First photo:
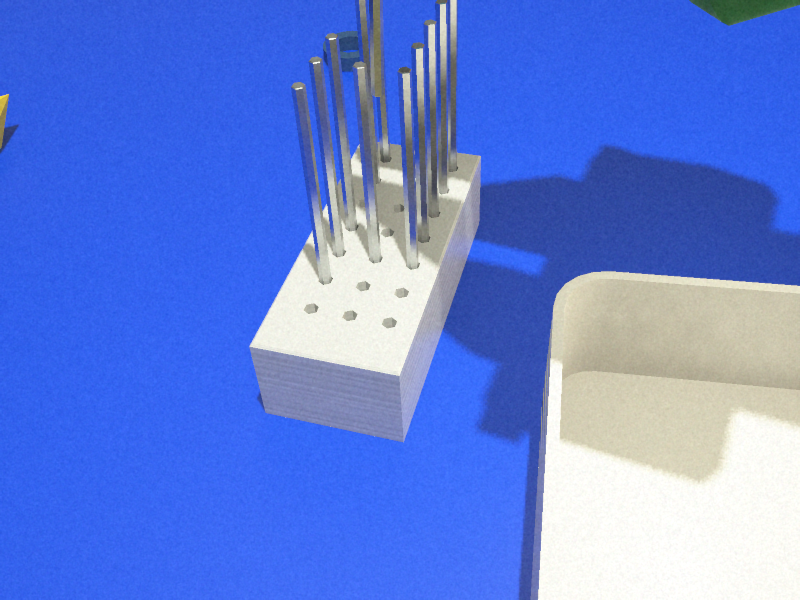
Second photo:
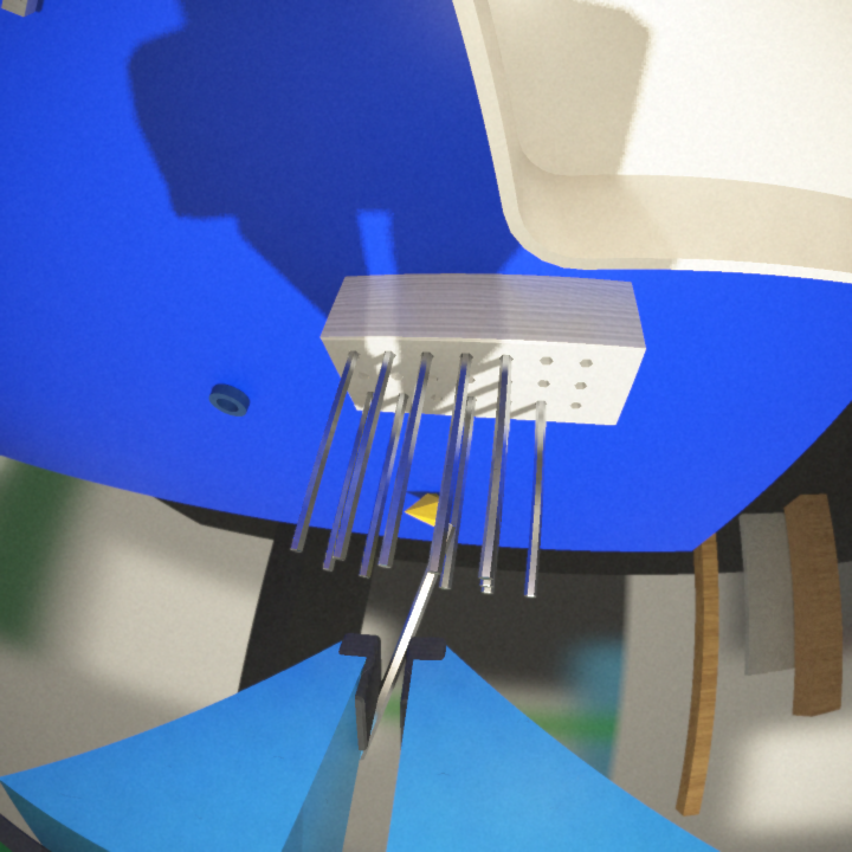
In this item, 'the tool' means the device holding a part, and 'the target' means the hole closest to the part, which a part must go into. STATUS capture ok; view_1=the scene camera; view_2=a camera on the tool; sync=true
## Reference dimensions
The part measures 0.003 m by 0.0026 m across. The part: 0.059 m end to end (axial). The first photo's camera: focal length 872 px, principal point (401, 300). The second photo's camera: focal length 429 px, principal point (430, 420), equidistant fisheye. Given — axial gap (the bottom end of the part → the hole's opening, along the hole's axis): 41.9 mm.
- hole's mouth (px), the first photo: (387, 232)
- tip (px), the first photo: (377, 95)
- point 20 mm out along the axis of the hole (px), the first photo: (383, 171)
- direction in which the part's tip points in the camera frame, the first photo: [0.00, 0.83, 0.55]
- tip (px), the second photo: (449, 524)
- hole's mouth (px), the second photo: (468, 379)
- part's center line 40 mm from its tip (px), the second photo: (387, 685)
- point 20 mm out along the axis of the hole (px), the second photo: (460, 442)
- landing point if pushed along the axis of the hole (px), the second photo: (469, 379)
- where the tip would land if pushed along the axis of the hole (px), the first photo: (387, 233)
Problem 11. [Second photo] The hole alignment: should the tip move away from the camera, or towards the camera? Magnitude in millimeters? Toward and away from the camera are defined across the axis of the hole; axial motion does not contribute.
0 mm
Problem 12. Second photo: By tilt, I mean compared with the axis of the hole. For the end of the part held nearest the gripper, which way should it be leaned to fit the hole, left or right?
right
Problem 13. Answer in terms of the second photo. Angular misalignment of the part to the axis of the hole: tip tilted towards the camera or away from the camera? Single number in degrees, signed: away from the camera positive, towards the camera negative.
-3
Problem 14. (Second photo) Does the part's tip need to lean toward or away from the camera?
It needs to lean away from the camera.
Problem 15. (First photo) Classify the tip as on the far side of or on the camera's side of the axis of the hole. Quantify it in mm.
0 mm
